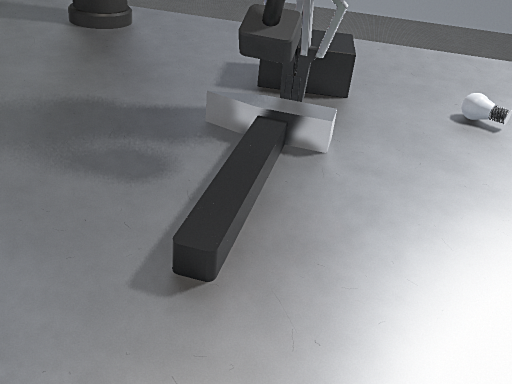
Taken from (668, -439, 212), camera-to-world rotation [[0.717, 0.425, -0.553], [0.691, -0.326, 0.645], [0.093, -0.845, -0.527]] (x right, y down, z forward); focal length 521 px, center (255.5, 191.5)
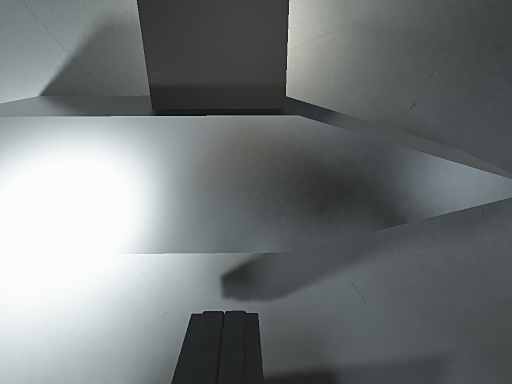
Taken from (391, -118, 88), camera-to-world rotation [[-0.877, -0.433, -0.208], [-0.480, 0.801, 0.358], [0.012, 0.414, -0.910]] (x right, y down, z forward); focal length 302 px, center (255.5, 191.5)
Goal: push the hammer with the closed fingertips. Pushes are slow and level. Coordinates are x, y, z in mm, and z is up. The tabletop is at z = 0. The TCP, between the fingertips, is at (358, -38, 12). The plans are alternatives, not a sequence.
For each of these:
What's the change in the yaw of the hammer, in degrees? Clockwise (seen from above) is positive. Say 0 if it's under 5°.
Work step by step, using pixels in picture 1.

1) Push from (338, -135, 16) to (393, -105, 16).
Center of mass: (276, 125)
Path: (207, 113) to (273, 126)
Looking along the push, its line passes 4 mm right of the center of mass.
That leaves almost no lever to turn it.
Answer: 0

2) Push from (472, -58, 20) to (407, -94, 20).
Center of mass: (276, 125)
Path: (376, 140) to (293, 124)
Looking along the push, its line passes 2 mm left of the center of mass.
That leaves almost no lever to turn it.
Answer: 0

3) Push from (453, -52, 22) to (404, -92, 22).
Center of mass: (276, 125)
Path: (362, 129) to (293, 121)
Looking along the push, its line passes 1 mm left of the center of mass.
That leaves almost no lever to turn it.
Answer: 0

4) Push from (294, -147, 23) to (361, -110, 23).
Center of mass: (276, 125)
Path: (167, 93) to (244, 108)
Looking along the push, its line passes 7 mm left of the center of mass.
Pushing on the left turns it clockwise.
Answer: 8

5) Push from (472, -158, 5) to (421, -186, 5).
Center of mass: (276, 125)
Path: (300, 192) to (228, 176)
Looking along the push, its line passes 89 mm left of the center of mass.
Pushing on the left turns it clockwise.
Answer: 22

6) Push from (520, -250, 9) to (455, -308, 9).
Center of mass: (276, 125)
Path: (266, 271) to (119, 257)
Looking along the push, its line passes 196 mm left of the center of mass.
Pushing on the left turns it clockwise.
Answer: 12

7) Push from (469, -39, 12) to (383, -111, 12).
Center of mass: (276, 125)
Path: (383, 141) to (259, 127)
Looking along the push, its line passes 2 mm left of the center of mass.
That leaves almost no lever to turn it.
Answer: 0

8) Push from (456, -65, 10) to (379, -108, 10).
Center of mass: (276, 125)
Path: (354, 146) to (259, 127)
The line of the push goes through the center of mass.
That leaves almost no lever to turn it.
Answer: 0
